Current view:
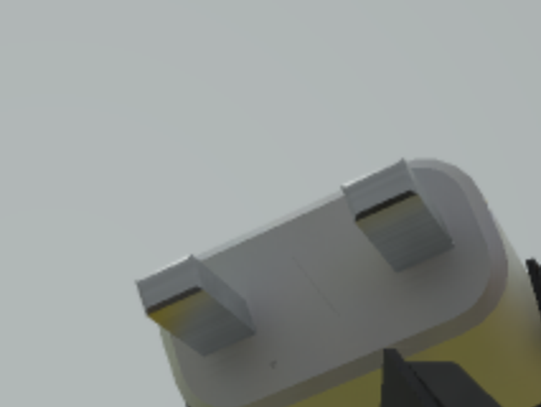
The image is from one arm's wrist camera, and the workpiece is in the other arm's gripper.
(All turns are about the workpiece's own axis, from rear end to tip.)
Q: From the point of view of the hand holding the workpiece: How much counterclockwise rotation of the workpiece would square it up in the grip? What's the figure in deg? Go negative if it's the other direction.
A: 7

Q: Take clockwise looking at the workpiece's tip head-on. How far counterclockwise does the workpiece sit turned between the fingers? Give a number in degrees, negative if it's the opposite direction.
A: 7

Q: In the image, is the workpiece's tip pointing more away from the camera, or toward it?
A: Toward
